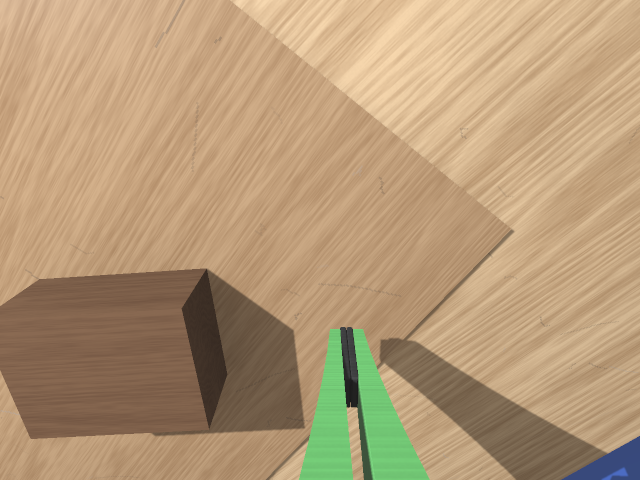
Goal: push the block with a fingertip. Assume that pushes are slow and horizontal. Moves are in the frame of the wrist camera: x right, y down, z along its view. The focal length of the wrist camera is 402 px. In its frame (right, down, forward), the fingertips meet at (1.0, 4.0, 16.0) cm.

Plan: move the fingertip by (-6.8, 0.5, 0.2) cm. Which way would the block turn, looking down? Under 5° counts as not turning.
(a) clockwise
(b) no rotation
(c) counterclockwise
b
